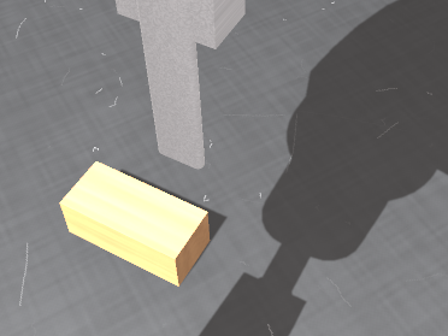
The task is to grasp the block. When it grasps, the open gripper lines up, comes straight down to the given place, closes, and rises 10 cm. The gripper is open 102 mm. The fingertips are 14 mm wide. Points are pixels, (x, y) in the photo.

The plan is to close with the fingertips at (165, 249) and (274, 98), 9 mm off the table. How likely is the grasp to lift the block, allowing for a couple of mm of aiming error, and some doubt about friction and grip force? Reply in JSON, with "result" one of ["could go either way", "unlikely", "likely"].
{"result": "unlikely"}
